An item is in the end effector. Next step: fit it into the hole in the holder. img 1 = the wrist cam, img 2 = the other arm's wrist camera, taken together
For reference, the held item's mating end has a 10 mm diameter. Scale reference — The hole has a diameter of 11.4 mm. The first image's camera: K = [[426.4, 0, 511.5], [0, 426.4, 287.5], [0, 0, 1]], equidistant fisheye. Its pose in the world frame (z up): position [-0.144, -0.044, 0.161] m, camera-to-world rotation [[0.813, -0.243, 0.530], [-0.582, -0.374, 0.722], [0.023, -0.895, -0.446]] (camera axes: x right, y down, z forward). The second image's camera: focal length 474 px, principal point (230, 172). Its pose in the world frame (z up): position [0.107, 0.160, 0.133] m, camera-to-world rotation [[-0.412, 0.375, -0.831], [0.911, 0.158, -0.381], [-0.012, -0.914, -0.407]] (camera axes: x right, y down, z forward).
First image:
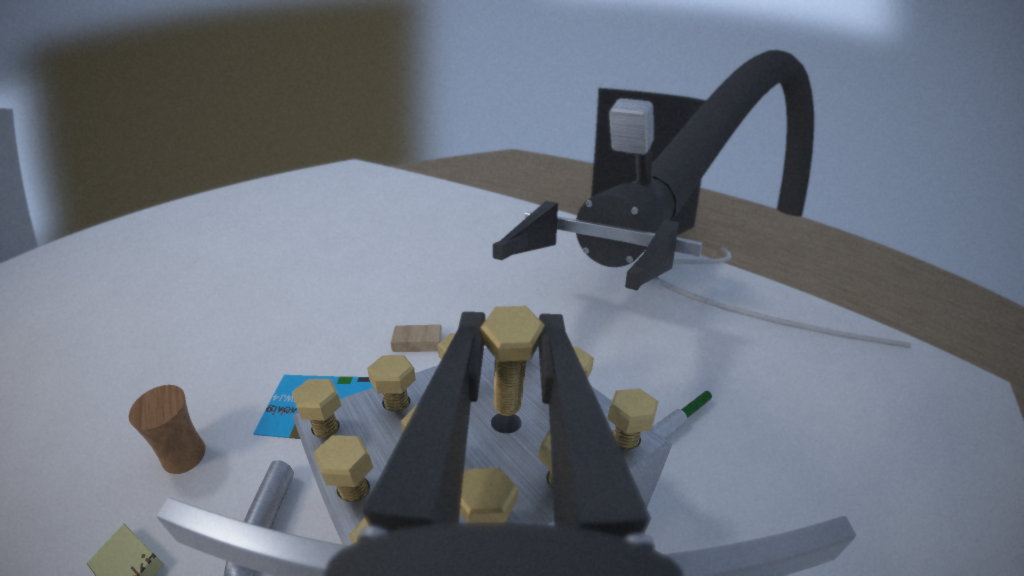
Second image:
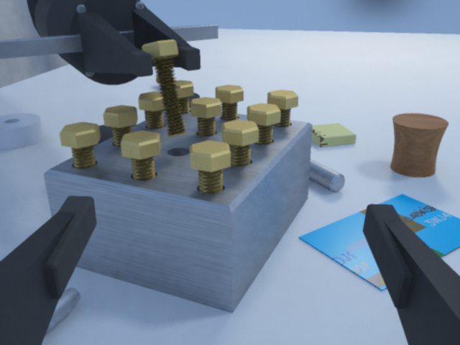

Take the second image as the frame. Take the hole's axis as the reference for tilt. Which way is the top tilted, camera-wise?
Away from the camera.
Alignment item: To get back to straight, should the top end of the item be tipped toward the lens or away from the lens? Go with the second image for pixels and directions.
The top end should be tipped 15° toward the lens.
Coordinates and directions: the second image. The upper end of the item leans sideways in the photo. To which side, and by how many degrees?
Left, 8°
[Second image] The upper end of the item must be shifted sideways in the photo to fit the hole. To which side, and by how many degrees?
Right, 8°
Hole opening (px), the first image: (506, 422)
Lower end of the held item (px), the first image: (507, 404)
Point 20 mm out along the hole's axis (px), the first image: (507, 380)
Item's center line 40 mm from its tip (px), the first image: (512, 331)
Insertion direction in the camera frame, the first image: [-0.02, 0.89, 0.45]
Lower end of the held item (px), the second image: (177, 135)
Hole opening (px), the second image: (178, 151)
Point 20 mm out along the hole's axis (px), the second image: (176, 112)
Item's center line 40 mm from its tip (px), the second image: (160, 50)
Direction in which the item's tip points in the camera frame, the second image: [0.18, 0.97, 0.17]
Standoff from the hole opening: 8.7 mm
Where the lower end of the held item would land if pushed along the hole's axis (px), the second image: (178, 152)
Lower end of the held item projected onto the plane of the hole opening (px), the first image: (507, 421)
